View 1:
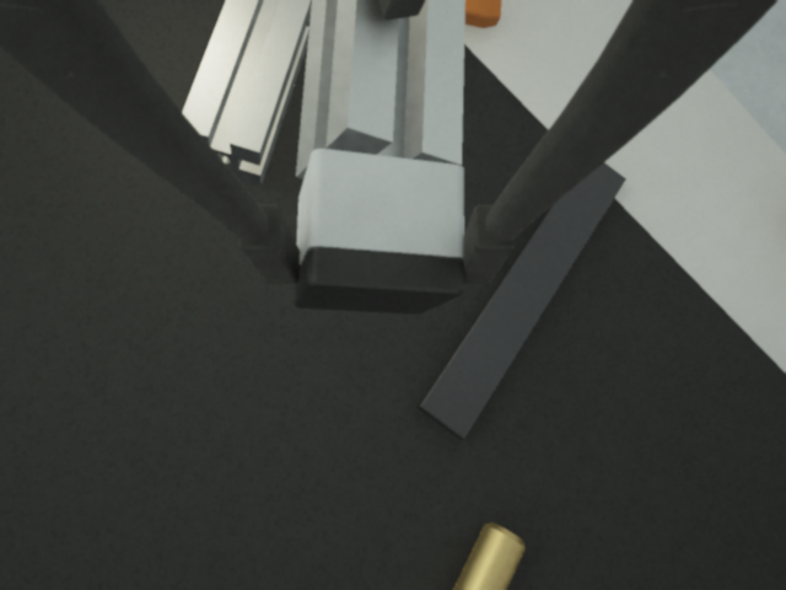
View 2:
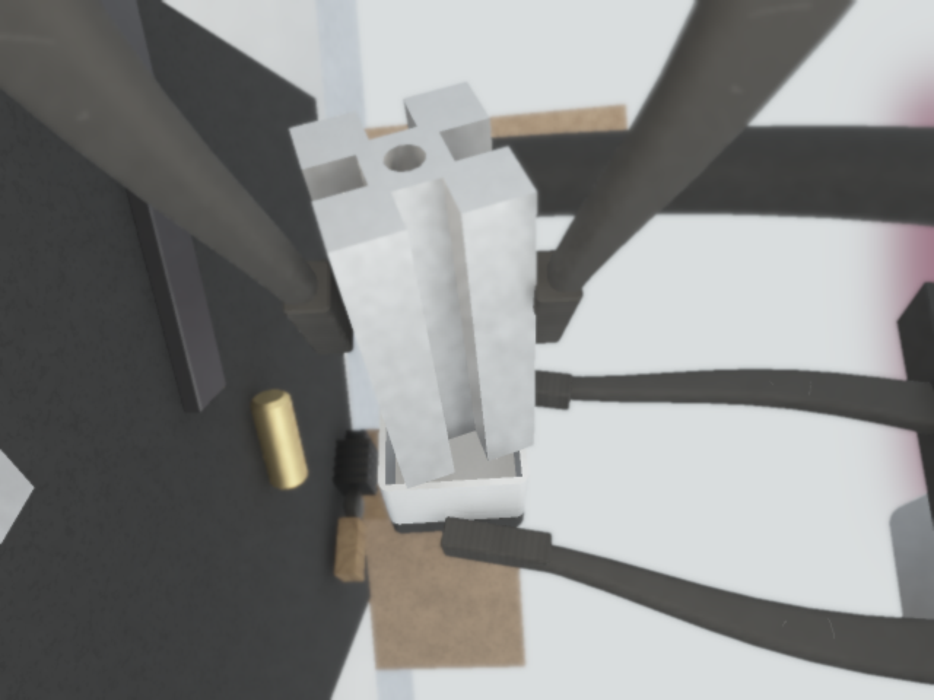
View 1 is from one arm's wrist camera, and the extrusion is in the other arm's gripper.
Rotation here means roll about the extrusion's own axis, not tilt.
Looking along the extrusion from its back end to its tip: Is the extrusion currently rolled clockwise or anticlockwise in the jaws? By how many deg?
anticlockwise, 15.8 degrees
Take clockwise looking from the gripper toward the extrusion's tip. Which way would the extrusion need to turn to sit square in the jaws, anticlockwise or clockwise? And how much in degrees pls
clockwise, 15.8 degrees
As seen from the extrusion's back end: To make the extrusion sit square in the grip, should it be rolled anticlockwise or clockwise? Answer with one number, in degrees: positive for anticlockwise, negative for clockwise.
-15.8
